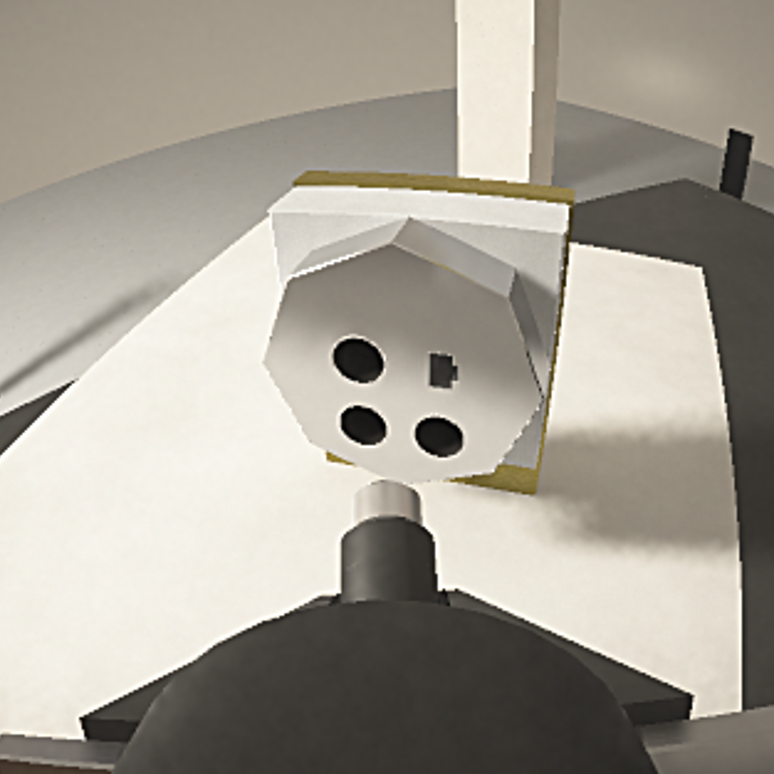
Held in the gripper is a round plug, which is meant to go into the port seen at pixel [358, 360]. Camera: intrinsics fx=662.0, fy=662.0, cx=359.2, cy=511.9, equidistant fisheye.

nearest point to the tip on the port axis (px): [286, 488]
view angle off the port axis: 37.4°
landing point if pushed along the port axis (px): [439, 359]
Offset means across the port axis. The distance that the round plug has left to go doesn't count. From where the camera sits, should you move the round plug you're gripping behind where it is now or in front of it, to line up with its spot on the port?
Behind
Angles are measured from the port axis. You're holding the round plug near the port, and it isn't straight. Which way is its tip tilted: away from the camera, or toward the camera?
toward
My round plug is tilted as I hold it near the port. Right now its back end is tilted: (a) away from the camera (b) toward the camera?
a
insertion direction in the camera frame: [0.30, -0.69, 0.65]
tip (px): [385, 494]
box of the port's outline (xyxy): [332, 337, 384, 383]
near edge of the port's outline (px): [367, 340]
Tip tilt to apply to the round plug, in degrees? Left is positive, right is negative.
-19.7°
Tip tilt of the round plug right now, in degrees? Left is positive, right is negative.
+19.7°
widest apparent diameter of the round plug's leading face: 48 px
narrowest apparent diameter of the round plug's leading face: 28 px
